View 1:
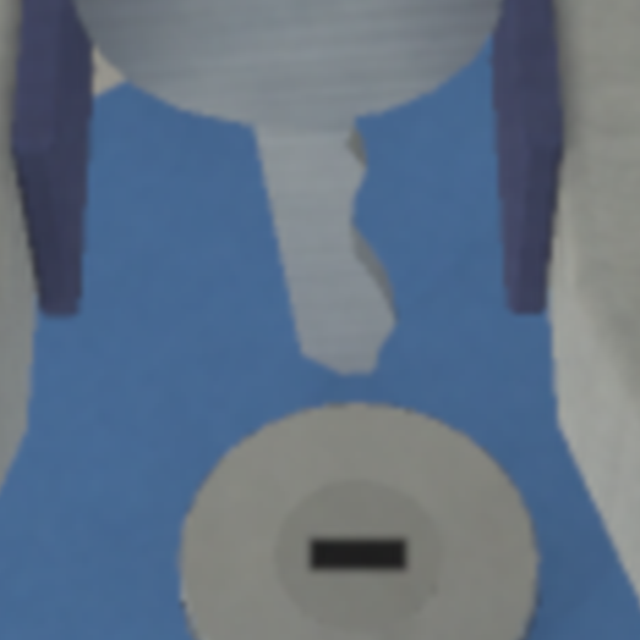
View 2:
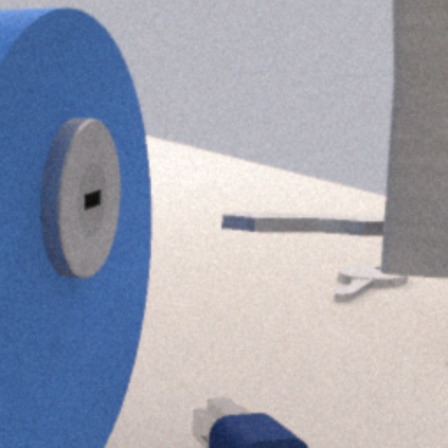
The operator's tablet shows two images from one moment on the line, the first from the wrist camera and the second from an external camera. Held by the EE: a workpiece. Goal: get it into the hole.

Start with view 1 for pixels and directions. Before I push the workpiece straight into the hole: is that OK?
No. Tilt the workpiece's rear end 6 degrees right, pivoting on its tip. Shift the workpiece 3 mm closer to the camera. Then push it straight in.
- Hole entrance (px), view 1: (358, 554)
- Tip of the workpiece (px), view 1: (357, 358)
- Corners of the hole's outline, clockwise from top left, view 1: (308, 538), (407, 537), (408, 571), (308, 571)
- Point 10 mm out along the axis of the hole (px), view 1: (358, 490)
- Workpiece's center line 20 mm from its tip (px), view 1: (327, 191)
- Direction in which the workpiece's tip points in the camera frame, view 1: [0.16, 0.60, 0.78]
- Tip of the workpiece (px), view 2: (223, 220)
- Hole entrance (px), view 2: (92, 199)
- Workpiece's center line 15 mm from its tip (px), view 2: (312, 224)
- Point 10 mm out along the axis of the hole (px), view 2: (144, 202)
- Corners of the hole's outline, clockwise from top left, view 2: (84, 194), (100, 189), (100, 204), (84, 210)
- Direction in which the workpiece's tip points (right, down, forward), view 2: [-0.93, -0.09, 0.37]
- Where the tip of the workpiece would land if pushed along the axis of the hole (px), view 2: (92, 214)
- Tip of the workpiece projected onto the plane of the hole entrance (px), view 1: (357, 524)
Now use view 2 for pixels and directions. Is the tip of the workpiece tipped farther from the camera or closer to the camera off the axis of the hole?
Closer
